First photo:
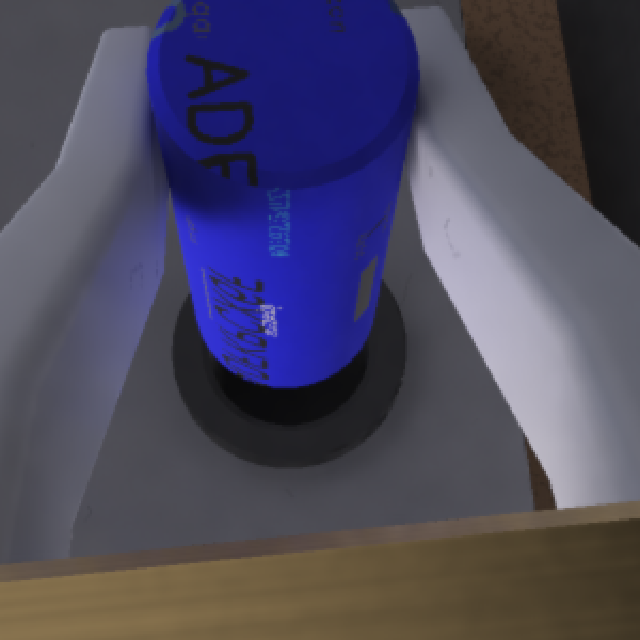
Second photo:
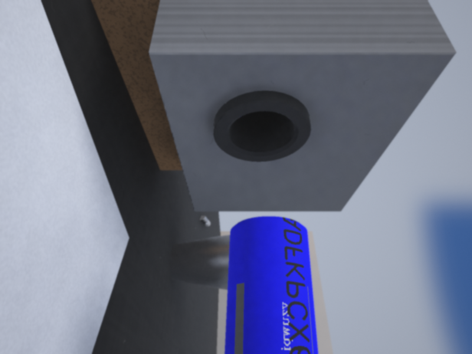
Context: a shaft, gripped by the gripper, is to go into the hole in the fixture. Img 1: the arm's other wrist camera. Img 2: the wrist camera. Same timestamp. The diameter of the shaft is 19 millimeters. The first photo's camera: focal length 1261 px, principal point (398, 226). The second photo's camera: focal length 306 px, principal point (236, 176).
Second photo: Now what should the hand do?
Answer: Shift the shaft 6.0 mm to the far side. Then slide it straight in.
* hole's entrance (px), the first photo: (289, 344)
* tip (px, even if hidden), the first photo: (285, 303)
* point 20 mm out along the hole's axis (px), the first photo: (284, 294)
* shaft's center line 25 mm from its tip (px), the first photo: (285, 209)
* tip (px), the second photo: (268, 229)
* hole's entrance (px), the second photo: (261, 136)
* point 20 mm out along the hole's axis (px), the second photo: (264, 191)
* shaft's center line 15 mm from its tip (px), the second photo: (269, 293)
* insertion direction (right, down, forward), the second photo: [0.00, -0.86, 0.50]
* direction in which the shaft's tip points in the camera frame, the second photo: [0.03, -0.86, 0.51]
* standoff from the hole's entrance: 34.0 mm
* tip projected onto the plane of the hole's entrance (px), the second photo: (262, 123)
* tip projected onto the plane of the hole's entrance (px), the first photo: (295, 388)
